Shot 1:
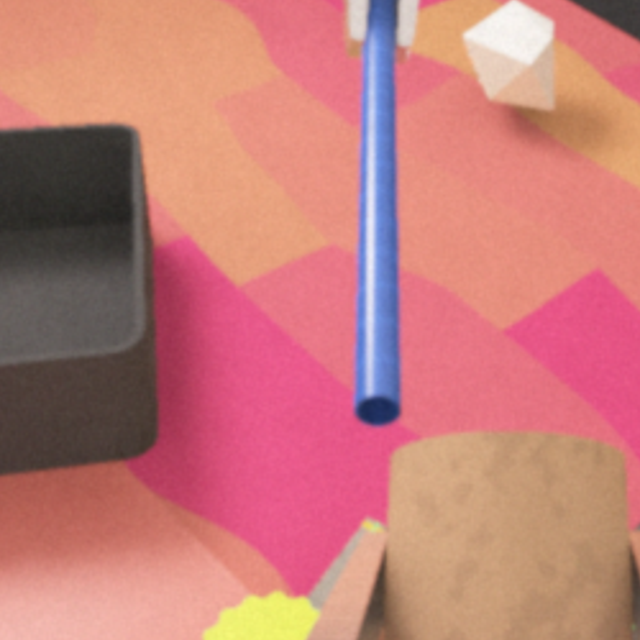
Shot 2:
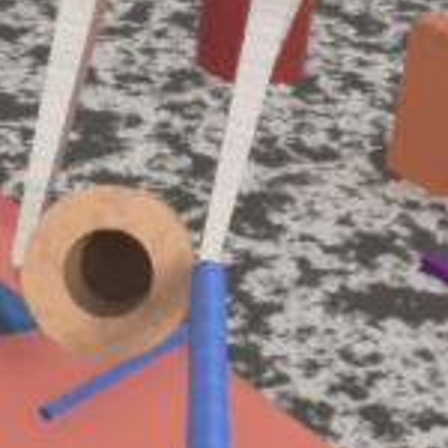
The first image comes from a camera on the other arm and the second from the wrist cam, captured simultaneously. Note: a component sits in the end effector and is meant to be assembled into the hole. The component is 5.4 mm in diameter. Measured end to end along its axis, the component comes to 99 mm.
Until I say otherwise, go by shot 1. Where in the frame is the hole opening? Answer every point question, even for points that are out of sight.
(508, 461)
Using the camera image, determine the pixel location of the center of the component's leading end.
(377, 411)
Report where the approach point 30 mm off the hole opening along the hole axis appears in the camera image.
(508, 217)
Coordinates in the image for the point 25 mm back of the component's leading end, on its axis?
(378, 263)
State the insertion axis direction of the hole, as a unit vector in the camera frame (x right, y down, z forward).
[0.00, 0.91, -0.41]
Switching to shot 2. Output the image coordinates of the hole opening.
(108, 273)
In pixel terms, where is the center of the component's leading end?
(206, 275)
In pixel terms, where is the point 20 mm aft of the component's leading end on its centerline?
(207, 350)
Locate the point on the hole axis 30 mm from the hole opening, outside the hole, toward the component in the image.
(93, 286)
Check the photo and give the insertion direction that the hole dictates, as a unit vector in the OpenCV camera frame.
[0.00, -0.12, 0.99]
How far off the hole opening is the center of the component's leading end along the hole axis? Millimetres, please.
4.9 mm
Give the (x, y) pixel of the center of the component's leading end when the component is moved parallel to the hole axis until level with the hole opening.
(206, 273)
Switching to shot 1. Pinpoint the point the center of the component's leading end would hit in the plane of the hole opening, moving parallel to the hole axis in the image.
(375, 454)
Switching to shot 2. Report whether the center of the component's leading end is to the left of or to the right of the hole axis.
Right
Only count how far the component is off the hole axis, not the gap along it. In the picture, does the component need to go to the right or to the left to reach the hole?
It needs to go to the left.
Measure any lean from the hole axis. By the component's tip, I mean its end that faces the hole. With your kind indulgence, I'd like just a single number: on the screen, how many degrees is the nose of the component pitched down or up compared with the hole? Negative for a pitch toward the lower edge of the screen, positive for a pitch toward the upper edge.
+26°
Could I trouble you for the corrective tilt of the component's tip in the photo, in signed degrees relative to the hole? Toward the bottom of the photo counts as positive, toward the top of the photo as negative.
+26°
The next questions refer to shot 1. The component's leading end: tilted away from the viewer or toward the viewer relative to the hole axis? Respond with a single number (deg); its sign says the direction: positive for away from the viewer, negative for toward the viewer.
-26
